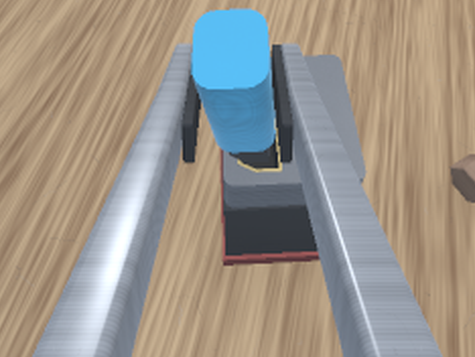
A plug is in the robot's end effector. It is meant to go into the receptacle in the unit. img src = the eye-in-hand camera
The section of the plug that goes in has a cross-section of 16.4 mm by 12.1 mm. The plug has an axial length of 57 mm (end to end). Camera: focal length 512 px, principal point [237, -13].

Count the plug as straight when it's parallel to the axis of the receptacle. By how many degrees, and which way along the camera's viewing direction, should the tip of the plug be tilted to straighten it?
8° toward the camera
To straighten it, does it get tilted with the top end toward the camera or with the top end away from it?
Top away
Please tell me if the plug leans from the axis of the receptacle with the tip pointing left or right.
Right
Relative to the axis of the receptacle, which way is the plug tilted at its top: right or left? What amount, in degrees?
5° left
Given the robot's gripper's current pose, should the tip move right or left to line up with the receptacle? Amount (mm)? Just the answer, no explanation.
3.1 mm right
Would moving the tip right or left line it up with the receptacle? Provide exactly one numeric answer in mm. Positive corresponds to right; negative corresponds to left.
+3.1
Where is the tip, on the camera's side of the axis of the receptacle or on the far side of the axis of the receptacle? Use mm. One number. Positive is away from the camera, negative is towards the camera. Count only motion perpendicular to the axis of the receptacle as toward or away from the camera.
-2.2
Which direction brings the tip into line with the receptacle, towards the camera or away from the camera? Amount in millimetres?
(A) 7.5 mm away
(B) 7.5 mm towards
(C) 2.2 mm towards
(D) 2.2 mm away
D
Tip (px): [248, 136]
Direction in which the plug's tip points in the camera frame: [0.09, 0.59, 0.80]
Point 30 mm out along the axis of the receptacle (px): [261, 96]
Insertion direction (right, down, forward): [0.00, 0.69, 0.73]
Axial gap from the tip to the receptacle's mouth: 9.4 mm
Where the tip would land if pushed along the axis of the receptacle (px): [248, 150]
